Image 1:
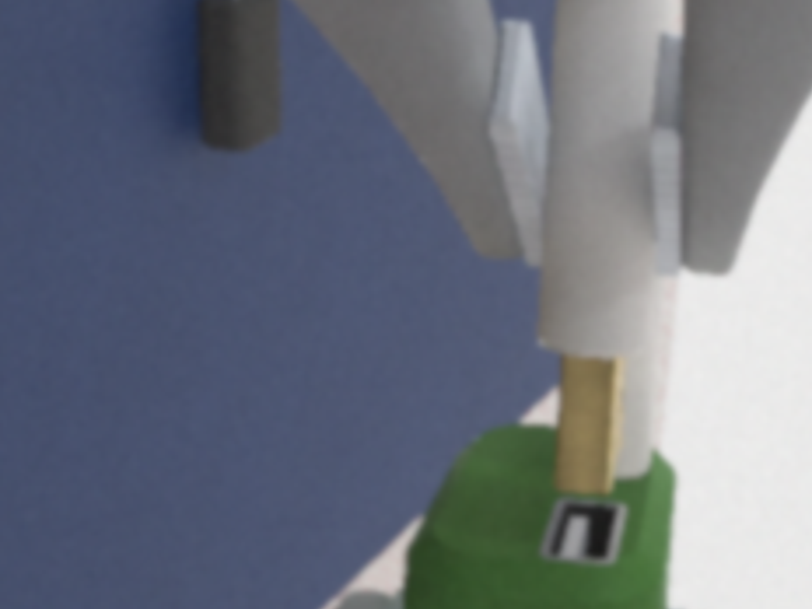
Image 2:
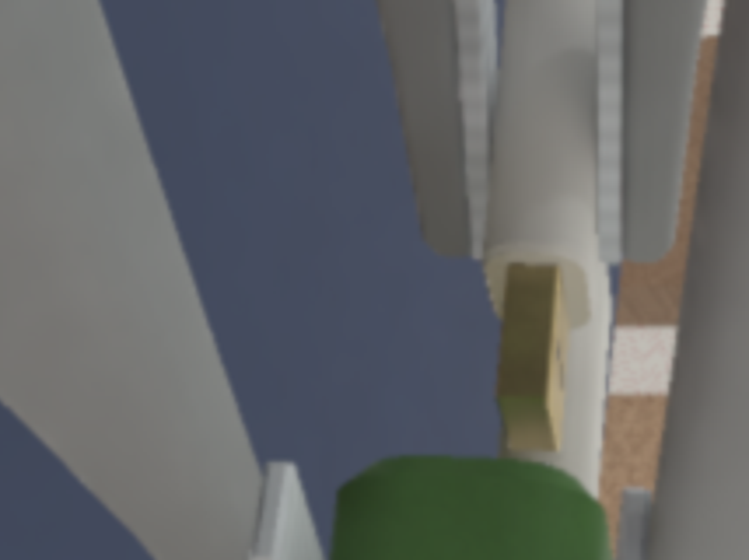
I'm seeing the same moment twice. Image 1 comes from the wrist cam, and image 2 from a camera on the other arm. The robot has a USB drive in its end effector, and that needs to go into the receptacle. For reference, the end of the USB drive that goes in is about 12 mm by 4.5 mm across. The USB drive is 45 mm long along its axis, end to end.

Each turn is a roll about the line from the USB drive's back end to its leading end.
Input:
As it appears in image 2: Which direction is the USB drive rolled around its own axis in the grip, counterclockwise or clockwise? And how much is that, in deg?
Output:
0 deg
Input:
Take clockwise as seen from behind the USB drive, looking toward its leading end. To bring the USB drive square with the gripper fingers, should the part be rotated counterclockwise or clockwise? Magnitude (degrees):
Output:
0 deg
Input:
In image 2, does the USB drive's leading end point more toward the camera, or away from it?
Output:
Toward
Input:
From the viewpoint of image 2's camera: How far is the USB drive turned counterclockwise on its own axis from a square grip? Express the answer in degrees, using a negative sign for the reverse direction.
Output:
0
